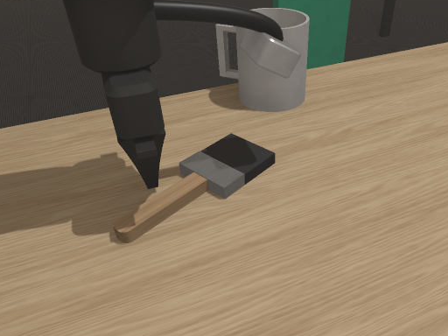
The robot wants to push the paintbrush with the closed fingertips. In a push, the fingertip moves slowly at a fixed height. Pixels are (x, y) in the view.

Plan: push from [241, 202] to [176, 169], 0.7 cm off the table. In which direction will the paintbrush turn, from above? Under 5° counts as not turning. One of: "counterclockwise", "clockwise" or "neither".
clockwise
